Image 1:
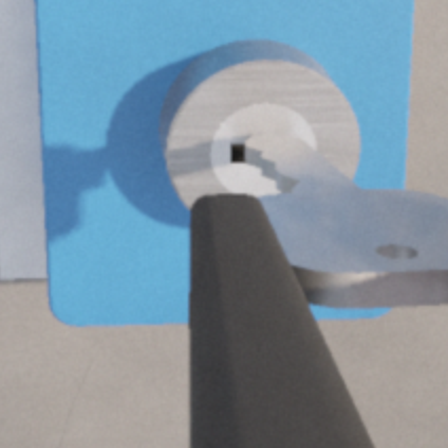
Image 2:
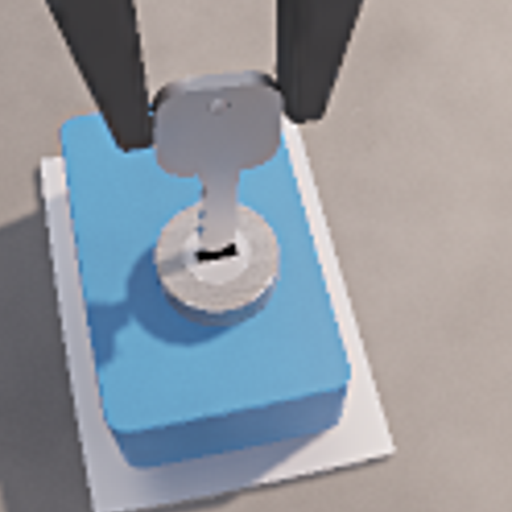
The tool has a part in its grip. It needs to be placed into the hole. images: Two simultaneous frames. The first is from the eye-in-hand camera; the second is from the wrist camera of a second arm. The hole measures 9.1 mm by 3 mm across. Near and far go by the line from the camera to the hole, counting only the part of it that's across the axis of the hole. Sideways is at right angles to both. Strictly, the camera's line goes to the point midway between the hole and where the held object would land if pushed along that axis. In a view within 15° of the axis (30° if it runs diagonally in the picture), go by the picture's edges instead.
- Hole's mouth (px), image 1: [263, 152]
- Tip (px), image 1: [263, 142]
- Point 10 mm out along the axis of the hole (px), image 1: [278, 183]
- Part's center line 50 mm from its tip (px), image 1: [410, 282]
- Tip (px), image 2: [215, 246]
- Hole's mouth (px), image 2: [216, 253]
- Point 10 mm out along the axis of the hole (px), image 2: [214, 232]
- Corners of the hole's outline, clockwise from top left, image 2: [194, 251], [235, 243], [238, 255], [197, 263]
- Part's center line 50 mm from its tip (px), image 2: [218, 86]
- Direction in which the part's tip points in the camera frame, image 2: [-0.11, 0.73, 0.67]
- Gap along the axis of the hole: 0.4 mm
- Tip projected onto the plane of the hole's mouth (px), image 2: [215, 247]
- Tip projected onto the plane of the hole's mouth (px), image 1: [263, 141]

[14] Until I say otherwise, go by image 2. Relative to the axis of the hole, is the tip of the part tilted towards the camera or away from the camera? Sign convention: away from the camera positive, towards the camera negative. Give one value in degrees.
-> -8.5

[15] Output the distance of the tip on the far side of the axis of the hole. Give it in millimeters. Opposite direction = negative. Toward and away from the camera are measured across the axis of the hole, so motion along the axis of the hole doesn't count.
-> 1.6

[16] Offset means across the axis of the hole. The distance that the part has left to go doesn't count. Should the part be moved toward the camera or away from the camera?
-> toward the camera

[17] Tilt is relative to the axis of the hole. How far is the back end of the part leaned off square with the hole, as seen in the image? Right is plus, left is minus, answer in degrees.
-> 3.7°

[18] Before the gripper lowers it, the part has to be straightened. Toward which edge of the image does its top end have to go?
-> Left
